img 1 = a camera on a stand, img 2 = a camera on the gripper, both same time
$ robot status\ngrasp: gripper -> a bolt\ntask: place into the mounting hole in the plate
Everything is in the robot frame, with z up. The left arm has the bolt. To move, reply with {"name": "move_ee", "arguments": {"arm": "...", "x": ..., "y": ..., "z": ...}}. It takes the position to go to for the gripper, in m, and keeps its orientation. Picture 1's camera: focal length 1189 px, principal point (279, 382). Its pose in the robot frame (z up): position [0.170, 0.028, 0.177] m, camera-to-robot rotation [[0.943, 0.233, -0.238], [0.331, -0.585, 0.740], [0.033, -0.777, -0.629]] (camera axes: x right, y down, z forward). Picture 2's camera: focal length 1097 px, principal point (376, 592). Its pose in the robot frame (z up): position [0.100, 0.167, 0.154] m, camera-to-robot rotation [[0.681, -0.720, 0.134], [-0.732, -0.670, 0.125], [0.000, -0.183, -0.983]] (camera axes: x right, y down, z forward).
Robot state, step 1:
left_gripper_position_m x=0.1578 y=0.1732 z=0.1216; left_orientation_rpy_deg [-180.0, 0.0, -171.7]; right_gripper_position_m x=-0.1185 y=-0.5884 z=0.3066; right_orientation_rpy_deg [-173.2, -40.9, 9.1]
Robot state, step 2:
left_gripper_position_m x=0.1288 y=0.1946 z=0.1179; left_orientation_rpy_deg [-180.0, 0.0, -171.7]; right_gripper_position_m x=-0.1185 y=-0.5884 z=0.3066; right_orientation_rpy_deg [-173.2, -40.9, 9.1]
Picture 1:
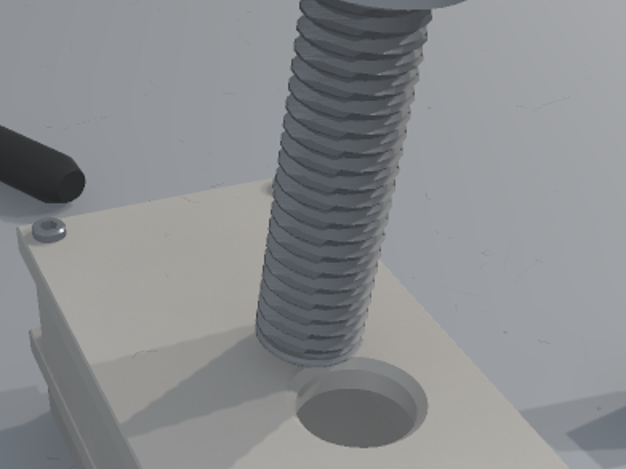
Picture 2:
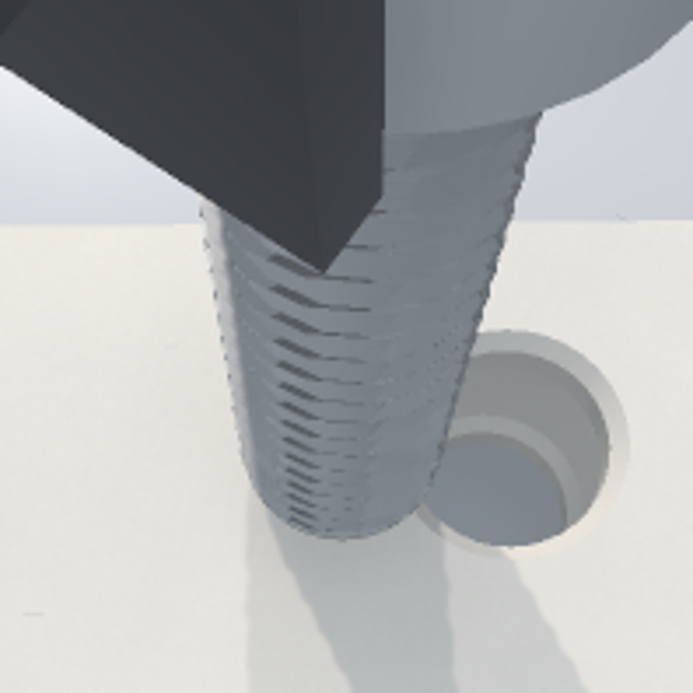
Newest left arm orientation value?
[-180.0, 0.0, -171.7]

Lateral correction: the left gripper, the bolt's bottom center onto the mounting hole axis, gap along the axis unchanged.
{"name": "move_ee", "arguments": {"arm": "left", "x": 0.1415, "y": 0.1832, "z": 0.1179}}

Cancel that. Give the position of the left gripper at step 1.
x=0.1578 y=0.1732 z=0.1216

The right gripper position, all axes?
x=-0.1185 y=-0.5884 z=0.3066
